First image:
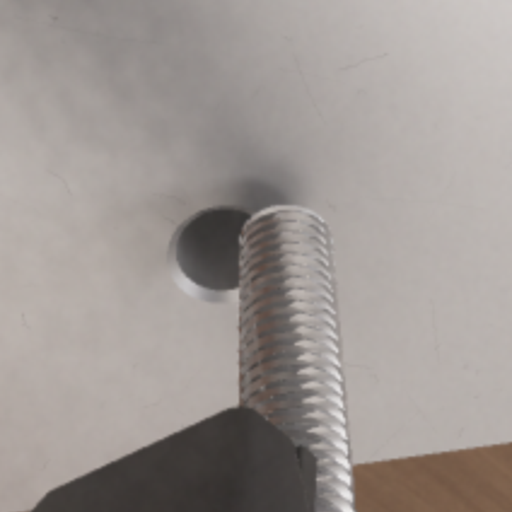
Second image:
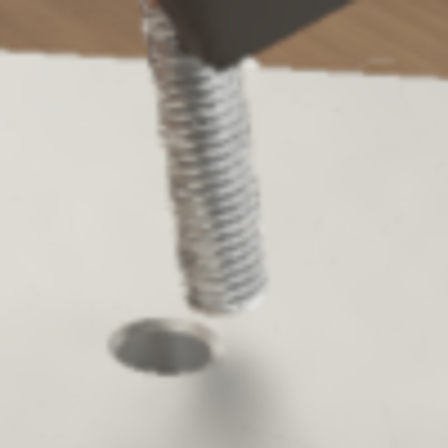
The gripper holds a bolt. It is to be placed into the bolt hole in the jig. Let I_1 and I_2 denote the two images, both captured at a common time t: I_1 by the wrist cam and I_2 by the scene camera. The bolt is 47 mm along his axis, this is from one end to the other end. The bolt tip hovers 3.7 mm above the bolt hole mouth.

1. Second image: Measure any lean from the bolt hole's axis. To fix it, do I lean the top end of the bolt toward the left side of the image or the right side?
Right side
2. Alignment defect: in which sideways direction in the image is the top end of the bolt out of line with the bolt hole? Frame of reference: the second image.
Left
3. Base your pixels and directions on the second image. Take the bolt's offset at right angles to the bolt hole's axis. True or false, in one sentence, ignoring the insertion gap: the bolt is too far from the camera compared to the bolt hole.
True, it is too far from the camera.
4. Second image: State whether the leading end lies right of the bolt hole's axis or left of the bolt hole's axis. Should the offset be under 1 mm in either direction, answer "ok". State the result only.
right
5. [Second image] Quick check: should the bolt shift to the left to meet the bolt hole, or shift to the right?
It should shift to the left.
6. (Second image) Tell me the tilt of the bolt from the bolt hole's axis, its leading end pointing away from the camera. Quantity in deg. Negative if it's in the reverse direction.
7
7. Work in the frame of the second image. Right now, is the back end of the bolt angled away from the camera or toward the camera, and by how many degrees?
Toward the camera, 7 degrees
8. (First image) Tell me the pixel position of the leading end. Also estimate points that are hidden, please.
(286,239)
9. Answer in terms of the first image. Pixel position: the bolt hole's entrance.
(225,256)
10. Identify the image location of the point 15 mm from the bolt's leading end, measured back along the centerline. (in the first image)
(291,368)
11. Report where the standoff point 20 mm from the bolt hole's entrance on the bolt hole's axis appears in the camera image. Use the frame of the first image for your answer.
(256,402)
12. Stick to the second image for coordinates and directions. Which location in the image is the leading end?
(225,293)
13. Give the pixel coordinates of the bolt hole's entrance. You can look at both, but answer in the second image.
(165,345)
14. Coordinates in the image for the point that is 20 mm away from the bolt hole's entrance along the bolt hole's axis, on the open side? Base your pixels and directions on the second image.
(172,139)
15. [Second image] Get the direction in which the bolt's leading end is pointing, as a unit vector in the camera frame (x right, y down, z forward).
[0.09, 0.85, 0.52]
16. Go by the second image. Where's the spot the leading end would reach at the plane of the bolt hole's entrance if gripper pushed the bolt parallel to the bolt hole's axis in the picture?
(224,330)
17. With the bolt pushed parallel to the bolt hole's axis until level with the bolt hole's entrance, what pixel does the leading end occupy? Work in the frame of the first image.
(279,217)
